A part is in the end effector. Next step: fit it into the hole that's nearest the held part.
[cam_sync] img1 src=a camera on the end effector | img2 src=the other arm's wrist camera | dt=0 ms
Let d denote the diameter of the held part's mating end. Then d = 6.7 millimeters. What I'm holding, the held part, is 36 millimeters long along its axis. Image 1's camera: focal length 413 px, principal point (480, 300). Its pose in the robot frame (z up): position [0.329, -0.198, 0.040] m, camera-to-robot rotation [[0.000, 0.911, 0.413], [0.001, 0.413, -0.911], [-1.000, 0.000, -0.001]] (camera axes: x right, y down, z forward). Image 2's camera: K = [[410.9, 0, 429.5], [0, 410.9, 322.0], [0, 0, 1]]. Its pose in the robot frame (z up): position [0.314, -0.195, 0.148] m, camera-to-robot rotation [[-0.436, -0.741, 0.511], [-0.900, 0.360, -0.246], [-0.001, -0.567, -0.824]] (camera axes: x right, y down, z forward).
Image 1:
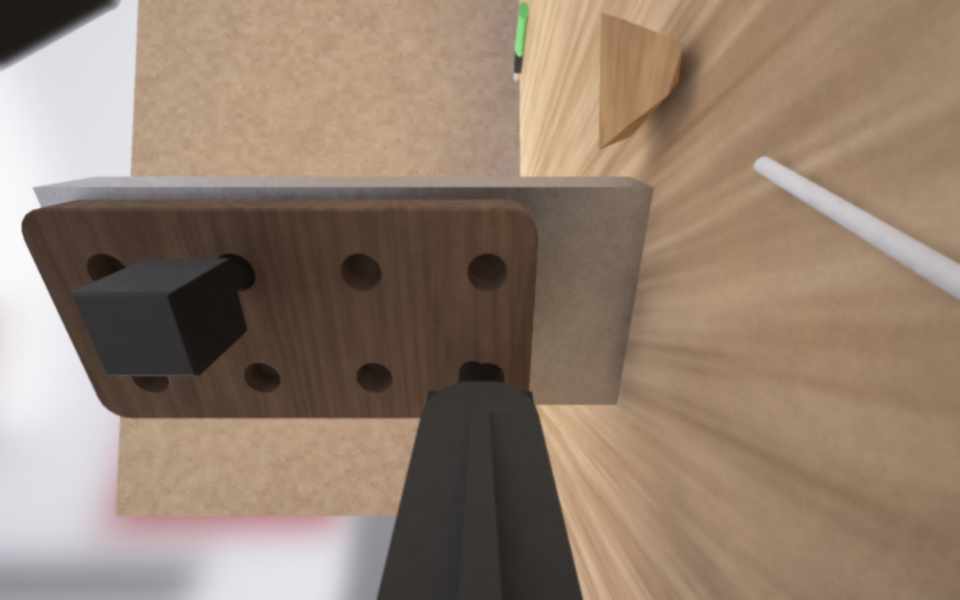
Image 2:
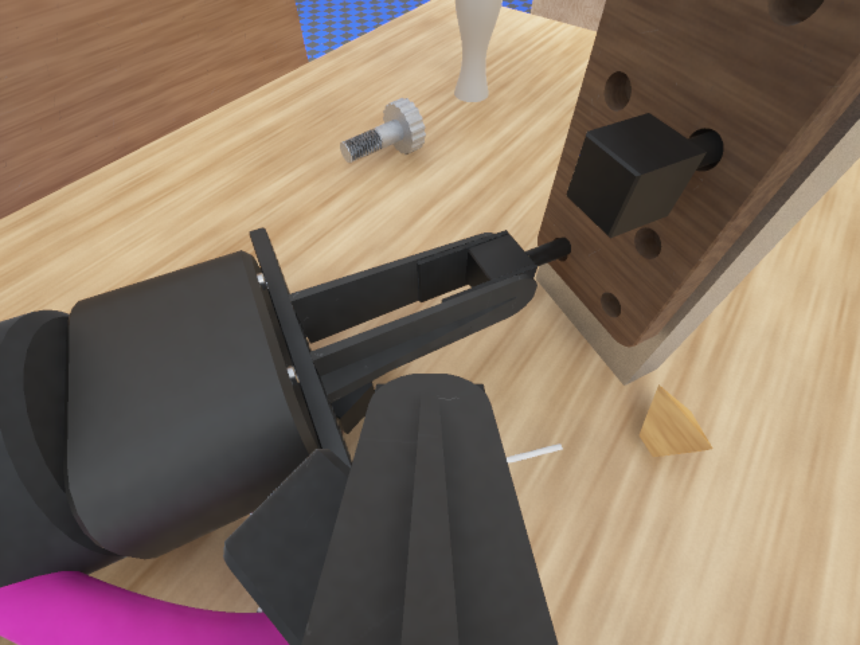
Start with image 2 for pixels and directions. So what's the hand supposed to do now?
Move the part 4.0 mm farther from the camera. Then push it straight in.
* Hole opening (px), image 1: (486, 378)
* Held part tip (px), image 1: (472, 372)
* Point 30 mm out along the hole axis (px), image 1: (489, 472)
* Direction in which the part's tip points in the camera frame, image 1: [0.00, -0.41, 0.91]
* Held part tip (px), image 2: (565, 246)
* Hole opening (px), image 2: (559, 249)
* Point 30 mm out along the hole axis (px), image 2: (489, 276)
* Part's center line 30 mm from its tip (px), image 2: (493, 273)
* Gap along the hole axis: 0.2 mm
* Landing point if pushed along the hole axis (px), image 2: (565, 245)
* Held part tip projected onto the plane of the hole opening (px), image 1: (472, 372)
